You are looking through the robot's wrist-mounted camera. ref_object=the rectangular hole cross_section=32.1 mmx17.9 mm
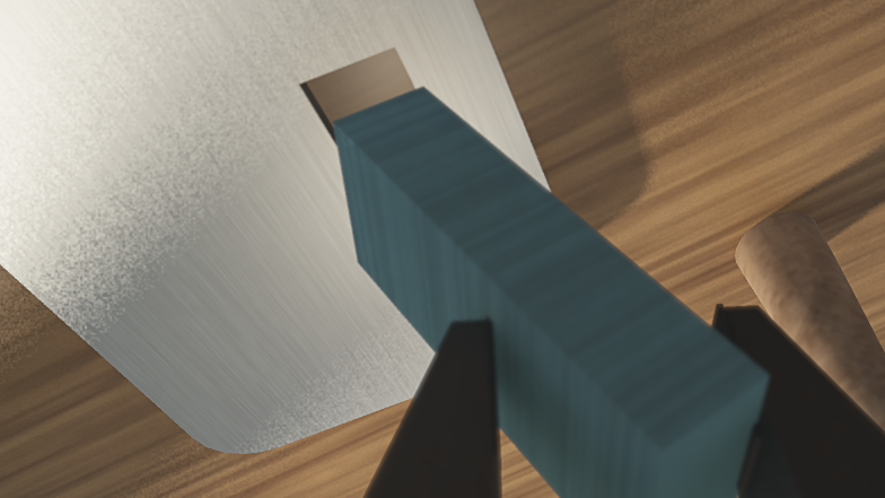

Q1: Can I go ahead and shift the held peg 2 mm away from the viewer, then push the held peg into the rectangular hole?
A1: No. Swing the held peg's rear end 25° to the left, pivoting on its tip. Twist it 18° anticlockwise, as seen from its rear end. Then make that move, and guide it straight in.
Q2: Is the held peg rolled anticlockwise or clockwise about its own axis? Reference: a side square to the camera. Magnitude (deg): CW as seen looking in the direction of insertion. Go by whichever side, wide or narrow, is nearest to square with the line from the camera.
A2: 28° clockwise
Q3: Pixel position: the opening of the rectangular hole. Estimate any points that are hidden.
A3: (383, 132)
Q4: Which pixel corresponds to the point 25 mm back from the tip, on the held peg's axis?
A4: (470, 259)
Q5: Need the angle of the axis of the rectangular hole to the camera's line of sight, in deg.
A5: 37
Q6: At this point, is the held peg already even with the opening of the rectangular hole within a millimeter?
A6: No
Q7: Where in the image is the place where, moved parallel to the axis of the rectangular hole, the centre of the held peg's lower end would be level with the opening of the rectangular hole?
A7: (381, 124)
